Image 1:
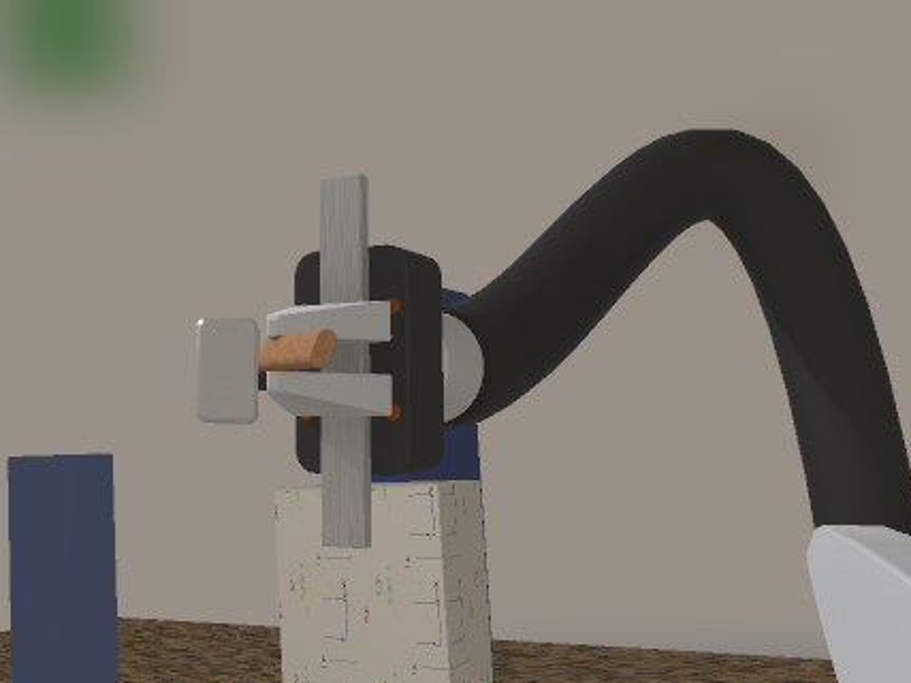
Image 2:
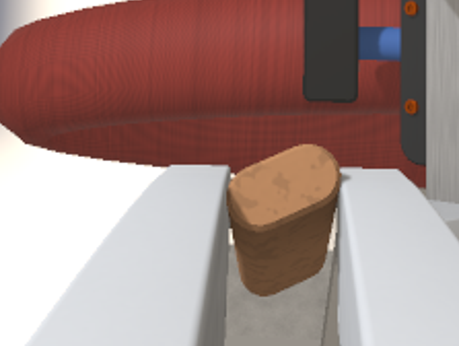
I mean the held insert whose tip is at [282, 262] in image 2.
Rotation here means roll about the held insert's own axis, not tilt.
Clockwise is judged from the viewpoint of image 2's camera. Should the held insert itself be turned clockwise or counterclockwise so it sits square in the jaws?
Clockwise

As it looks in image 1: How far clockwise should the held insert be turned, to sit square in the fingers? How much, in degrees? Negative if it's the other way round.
-25

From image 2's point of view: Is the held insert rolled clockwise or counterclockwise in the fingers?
Counterclockwise
